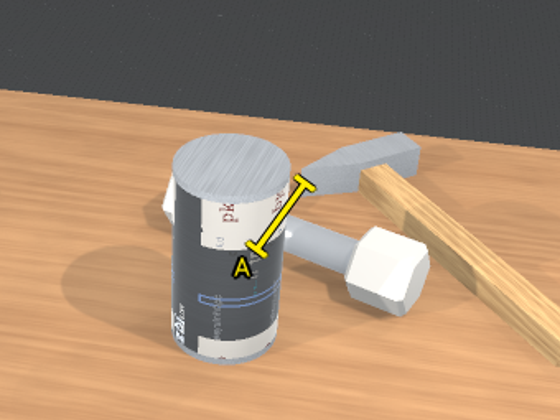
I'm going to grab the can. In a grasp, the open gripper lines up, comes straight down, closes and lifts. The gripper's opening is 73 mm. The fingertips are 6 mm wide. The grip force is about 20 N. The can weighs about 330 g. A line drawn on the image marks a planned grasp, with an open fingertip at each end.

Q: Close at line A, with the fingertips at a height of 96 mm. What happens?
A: A finger catches its edge, and pushes it aside.
